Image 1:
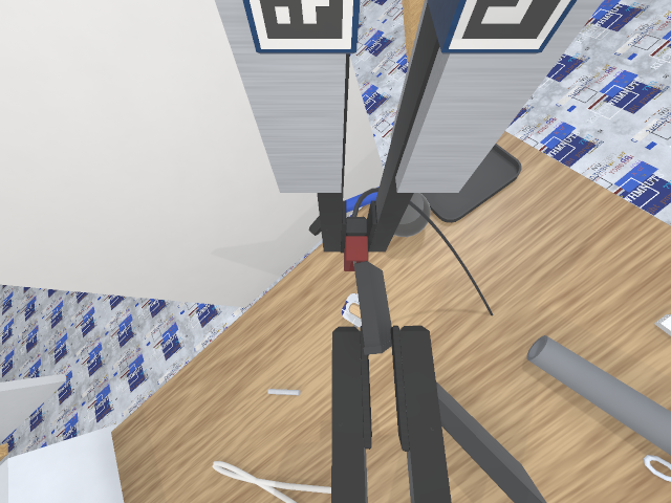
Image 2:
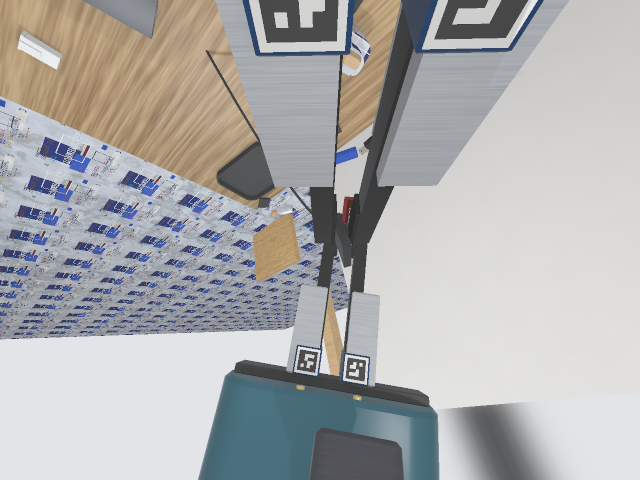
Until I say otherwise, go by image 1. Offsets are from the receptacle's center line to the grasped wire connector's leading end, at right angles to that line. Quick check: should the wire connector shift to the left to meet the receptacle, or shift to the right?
It should shift to the left.

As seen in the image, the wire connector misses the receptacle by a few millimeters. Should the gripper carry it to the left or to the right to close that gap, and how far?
To the left, 6.5 mm

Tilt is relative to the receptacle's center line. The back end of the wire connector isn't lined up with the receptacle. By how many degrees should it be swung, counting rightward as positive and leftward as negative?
-6°

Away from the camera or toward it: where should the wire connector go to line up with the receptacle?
Away from it

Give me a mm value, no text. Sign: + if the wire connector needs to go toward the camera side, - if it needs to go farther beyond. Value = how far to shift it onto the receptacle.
-41.4
